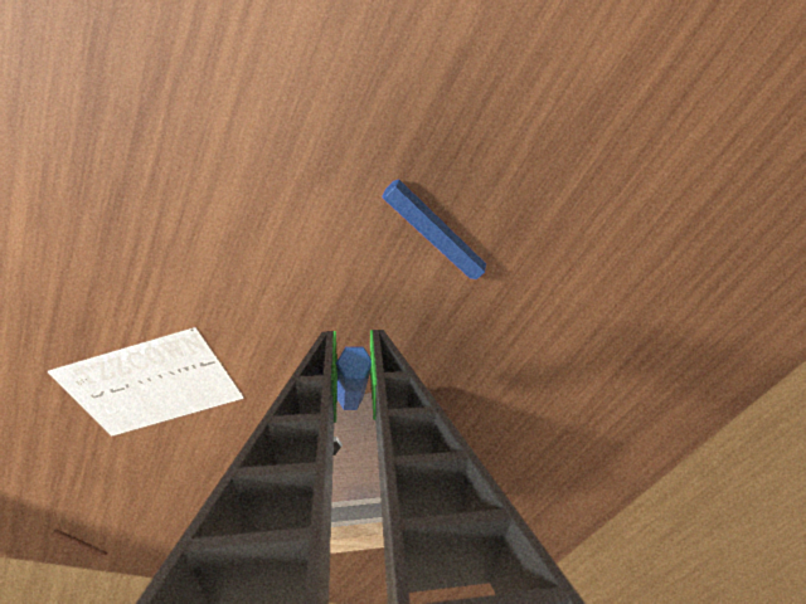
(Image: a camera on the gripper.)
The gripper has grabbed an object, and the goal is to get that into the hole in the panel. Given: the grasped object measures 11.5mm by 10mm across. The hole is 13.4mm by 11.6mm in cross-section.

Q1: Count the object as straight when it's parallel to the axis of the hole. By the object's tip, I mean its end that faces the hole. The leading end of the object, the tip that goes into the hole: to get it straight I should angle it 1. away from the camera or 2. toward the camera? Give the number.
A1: 2
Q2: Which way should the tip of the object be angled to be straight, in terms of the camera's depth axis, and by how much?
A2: Toward the camera, 36°
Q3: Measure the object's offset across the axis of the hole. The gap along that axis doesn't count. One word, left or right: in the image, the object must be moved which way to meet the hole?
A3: left
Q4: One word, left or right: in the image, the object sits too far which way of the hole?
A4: right
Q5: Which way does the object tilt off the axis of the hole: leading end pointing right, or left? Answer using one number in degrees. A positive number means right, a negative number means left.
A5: -1
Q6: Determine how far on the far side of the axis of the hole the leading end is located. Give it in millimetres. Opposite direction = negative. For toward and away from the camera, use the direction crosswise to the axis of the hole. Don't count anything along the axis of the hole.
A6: -6
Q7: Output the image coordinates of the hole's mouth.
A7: (329, 446)
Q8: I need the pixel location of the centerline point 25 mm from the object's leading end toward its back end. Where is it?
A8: (351, 387)
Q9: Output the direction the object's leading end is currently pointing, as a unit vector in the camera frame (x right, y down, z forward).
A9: [-0.15, 0.40, 0.90]
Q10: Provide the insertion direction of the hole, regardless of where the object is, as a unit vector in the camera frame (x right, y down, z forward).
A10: [0.01, 0.86, 0.51]
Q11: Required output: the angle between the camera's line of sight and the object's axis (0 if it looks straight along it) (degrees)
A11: 10
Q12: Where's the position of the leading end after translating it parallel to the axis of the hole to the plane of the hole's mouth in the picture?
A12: (356, 450)
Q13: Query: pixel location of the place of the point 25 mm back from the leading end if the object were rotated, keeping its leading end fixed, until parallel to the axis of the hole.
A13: (345, 355)
